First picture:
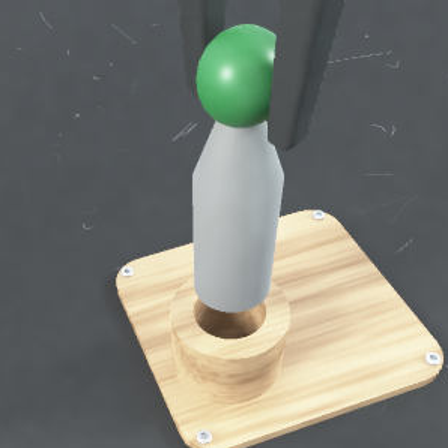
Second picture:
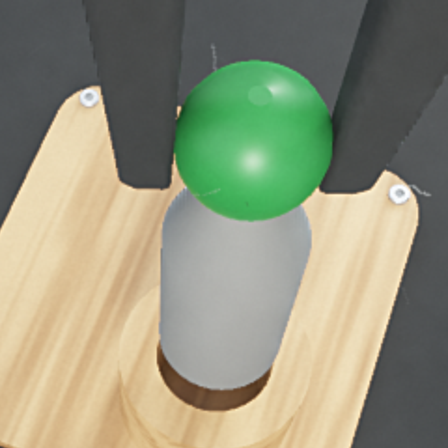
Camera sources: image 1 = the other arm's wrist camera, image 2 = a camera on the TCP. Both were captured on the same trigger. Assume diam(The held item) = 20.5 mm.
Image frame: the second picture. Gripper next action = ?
It's lined up and straight, so slide it straight in.
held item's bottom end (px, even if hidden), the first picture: (231, 285)
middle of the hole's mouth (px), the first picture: (229, 311)
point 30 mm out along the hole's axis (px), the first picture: (235, 231)
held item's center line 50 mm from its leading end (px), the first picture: (241, 117)
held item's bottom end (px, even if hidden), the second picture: (219, 333)
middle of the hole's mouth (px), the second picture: (214, 356)
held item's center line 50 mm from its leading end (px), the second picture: (245, 179)
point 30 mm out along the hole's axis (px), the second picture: (230, 284)
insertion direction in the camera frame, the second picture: [0.03, 0.41, 0.91]
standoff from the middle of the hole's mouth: 10.6 mm
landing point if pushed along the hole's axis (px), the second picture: (214, 355)
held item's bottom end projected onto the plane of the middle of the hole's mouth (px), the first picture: (229, 310)
